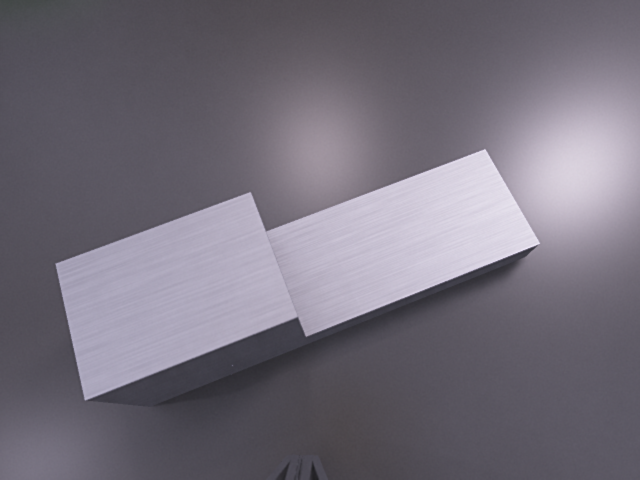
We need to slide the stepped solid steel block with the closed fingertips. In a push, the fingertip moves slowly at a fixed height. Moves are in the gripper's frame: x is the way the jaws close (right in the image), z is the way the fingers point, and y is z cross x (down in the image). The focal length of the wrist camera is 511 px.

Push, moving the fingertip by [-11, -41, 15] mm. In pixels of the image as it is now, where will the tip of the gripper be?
[266, 299]

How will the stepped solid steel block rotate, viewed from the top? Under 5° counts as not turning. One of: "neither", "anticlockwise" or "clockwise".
neither

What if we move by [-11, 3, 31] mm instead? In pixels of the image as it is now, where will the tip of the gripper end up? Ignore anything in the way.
[274, 432]
